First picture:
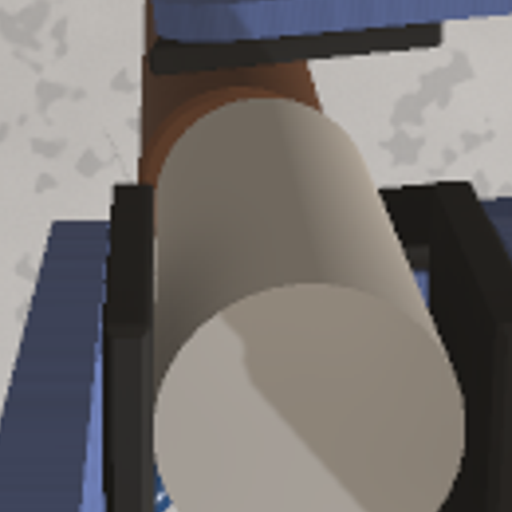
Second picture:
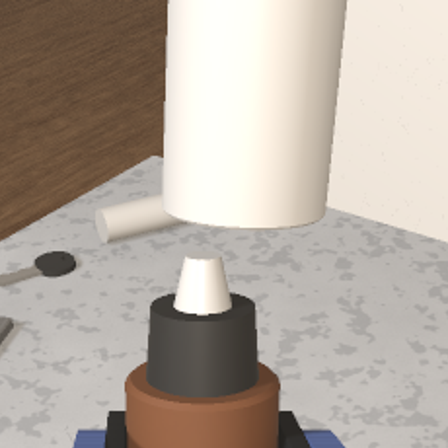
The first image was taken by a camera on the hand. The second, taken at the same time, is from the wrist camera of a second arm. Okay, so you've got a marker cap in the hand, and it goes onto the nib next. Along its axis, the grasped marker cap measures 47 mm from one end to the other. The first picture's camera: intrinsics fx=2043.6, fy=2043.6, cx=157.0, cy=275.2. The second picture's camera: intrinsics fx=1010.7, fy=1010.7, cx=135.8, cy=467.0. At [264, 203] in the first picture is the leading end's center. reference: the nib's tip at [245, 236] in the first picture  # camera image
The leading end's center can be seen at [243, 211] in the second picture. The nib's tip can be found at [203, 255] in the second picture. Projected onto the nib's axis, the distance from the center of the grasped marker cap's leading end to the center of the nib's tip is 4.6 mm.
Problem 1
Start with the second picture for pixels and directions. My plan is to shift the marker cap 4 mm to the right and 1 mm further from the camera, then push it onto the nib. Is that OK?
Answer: No. That move goes the wrong way. Tilt the marker cap's back end 2° to the left, pivoting on its leading end. Move the marker cap 4 mm to the left and 1 mm further from the camera. Then guide it straight on.
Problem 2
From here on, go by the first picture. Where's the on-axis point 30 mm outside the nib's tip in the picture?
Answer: [264, 382]
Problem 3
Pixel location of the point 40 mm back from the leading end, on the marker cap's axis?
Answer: [299, 386]
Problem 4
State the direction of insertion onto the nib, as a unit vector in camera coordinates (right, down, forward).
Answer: [0.00, -0.32, 0.95]
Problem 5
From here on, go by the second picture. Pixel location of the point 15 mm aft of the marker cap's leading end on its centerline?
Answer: [253, 46]
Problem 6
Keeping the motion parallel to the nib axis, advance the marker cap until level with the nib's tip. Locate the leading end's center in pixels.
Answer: [241, 258]
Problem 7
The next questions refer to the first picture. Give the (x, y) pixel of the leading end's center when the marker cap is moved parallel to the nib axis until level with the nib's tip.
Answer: [261, 186]
